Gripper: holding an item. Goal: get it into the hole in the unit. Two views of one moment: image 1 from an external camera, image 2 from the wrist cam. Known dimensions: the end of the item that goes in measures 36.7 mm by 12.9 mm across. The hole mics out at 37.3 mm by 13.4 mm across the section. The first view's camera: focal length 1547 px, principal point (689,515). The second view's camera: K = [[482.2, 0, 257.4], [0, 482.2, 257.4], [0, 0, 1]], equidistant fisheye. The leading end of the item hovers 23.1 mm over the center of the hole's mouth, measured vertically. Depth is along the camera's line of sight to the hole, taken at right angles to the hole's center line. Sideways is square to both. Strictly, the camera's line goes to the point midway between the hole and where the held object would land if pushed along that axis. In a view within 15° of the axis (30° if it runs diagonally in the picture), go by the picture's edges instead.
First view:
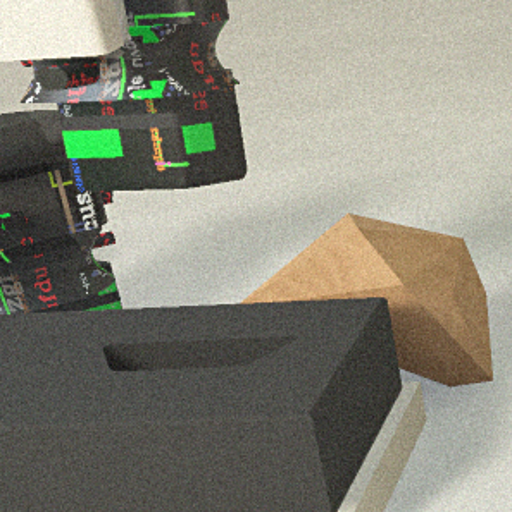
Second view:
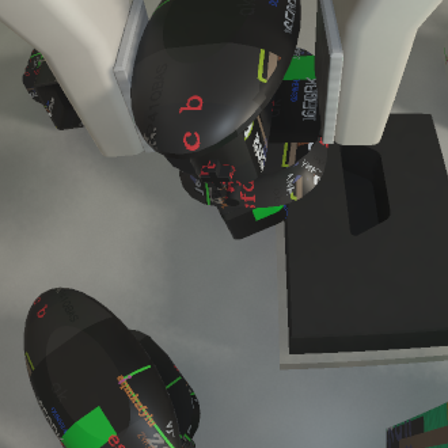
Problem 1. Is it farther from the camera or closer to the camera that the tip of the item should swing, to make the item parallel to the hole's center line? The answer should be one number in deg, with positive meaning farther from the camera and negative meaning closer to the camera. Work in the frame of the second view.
-1

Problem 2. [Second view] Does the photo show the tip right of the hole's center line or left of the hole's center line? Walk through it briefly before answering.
Tip at (268,179), hole at (365,183)
Gap along the axis ≈ 23.1 mm
Pushed straight in, it lands at (270,223)
Its miss has a component of 89.5 px left
Scale that way ≈ 3.24 px/mm
Offset = 89.5 / 3.24 = 27.6 mm
Final answer: Left

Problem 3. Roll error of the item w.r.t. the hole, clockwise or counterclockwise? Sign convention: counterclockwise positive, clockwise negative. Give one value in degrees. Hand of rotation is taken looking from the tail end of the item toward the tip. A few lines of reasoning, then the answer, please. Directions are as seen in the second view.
Across its tip, its midline runs from (245,179) to (291,180)
Matched to the hole, that would run from (245,182) to (291,177)
So it's rolled about 9° clockwise
Final answer: -9

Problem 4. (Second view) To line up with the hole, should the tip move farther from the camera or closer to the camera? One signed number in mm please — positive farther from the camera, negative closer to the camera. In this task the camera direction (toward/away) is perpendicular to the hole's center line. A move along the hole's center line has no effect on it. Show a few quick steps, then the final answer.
The second view: tip at (268,179), hole at (365,183)
The first view: tip at (148,185), hole at (190,354)
Let g be the gap along the axis, d the offset away from the second view's camera, and s the offset to the right in the second view
s ≈ -27.6 mm
In the second view it looks -5.2 mm out along the axis: 0.57 g + 0.81 d + 0.13 s = -5.2
In the first view it looks 33.3 mm out along the axis: 0.94 g - 0.19 d - 0.29 s = 33.3
Solving: g = 23.2 mm, d = -18.3 mm
Final answer: 18.3

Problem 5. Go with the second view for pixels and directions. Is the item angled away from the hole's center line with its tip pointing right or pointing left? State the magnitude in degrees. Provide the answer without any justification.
8 degrees right

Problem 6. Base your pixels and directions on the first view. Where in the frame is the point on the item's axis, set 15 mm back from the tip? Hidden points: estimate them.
(134,106)

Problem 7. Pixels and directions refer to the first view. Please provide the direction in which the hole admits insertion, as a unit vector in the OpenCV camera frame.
[0.07, 0.87, 0.48]

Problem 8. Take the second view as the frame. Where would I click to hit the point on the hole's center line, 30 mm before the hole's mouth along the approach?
(380,121)

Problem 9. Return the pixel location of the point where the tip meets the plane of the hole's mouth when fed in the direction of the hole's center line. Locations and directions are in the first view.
(176,297)
